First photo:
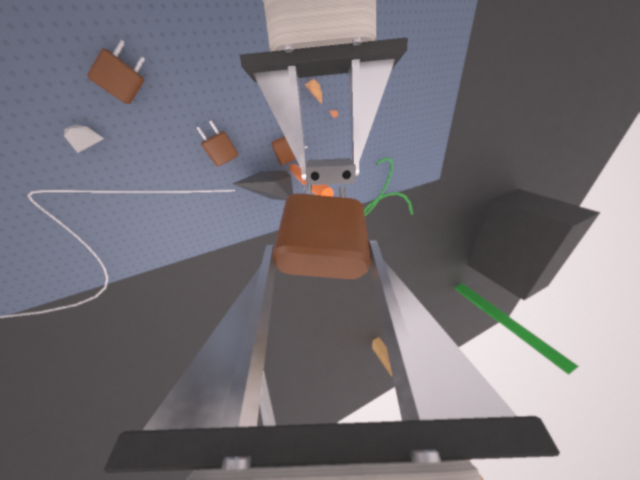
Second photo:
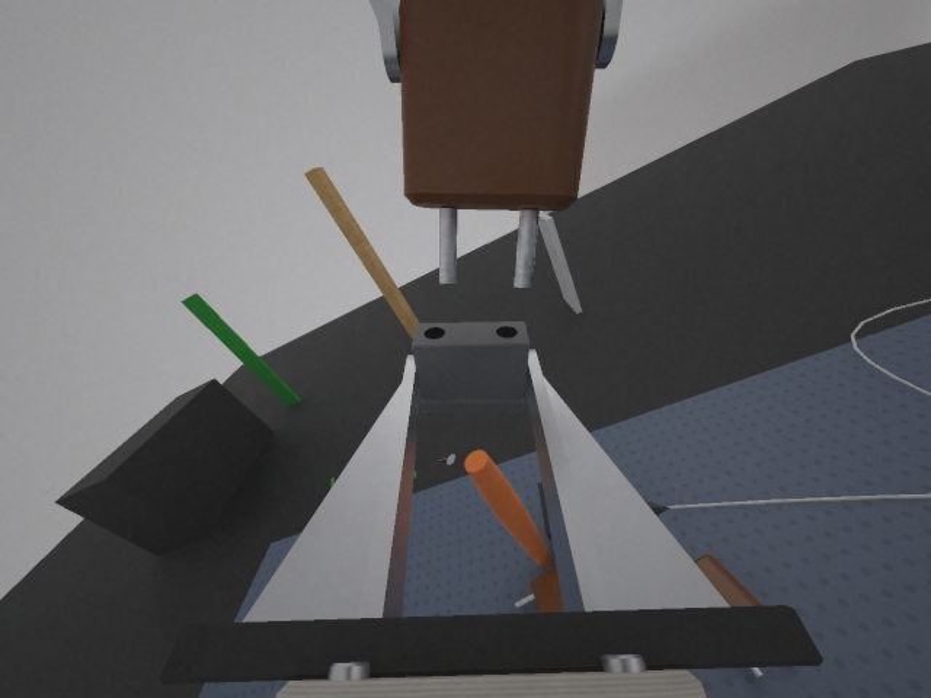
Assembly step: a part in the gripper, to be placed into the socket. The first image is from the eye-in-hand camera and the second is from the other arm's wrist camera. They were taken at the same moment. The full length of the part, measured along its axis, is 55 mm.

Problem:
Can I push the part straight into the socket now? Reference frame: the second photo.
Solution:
Not yet. Swing the part's tail end 4 deg left and 18 deg to the near side, pivoting on its leading end. Turn it 7 deg counterclockwise, as seen from its tail end. Move the part 0.0038 m left and 0.0040 m to the near side. Then guide it straight in.

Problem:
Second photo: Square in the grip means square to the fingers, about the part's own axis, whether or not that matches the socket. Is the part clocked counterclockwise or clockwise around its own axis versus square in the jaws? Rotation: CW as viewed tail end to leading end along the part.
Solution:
Clockwise

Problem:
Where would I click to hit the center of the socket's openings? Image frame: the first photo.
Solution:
(330, 175)

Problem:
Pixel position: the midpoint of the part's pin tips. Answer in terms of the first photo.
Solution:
(325, 187)

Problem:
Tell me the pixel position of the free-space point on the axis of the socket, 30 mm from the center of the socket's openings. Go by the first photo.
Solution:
(333, 189)

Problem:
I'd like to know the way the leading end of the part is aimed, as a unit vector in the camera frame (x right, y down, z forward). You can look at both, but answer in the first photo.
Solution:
[0.05, -0.73, 0.68]

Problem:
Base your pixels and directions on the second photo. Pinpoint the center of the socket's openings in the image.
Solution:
(470, 332)

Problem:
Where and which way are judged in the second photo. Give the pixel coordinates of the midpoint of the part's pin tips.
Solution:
(484, 286)

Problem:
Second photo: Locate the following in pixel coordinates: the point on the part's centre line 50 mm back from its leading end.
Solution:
(497, 35)

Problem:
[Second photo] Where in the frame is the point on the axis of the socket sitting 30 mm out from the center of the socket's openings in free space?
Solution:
(466, 212)

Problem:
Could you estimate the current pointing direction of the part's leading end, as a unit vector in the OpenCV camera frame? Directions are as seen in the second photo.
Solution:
[-0.03, 0.94, 0.33]

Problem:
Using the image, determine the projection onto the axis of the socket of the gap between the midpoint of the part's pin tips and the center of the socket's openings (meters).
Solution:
0.0111 m

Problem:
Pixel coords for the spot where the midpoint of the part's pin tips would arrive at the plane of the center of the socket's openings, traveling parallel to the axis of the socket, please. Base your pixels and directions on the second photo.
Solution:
(484, 324)

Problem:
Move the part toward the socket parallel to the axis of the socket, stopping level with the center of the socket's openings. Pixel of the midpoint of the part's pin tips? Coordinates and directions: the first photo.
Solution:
(324, 182)

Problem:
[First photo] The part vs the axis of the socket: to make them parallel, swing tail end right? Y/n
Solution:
Yes
